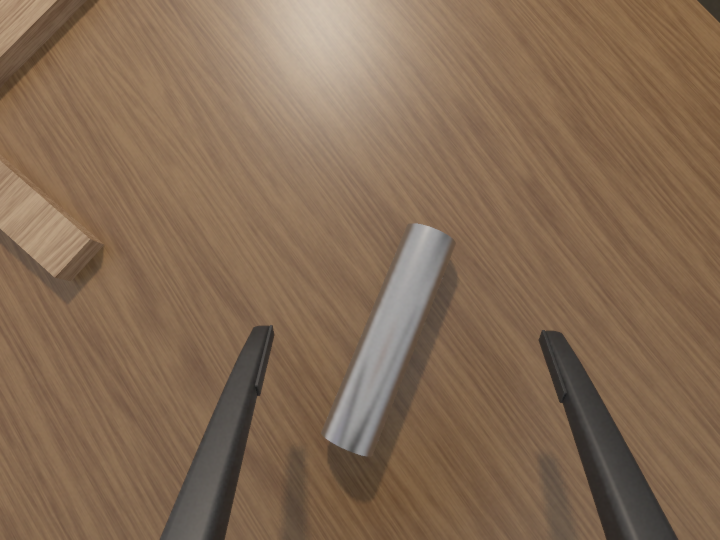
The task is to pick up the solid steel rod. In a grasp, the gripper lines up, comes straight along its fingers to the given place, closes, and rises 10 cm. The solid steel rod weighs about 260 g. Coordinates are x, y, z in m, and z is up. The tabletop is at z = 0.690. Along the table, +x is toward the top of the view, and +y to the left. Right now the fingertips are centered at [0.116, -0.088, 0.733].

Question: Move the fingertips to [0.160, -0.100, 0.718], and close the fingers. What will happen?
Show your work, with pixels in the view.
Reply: Open fingertips: [316, 217] and [550, 220]
Their height above the table: 0.028 m
Way in: clear.
Between the pads: nothing. They close 0.006 m to the side of it.
Answer: The fingers miss it, and close on air.

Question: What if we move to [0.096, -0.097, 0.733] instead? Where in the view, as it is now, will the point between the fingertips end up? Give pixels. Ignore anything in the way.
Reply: [434, 394]

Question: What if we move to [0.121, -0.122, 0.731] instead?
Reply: [505, 319]

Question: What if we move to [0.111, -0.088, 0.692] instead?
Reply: [399, 348]
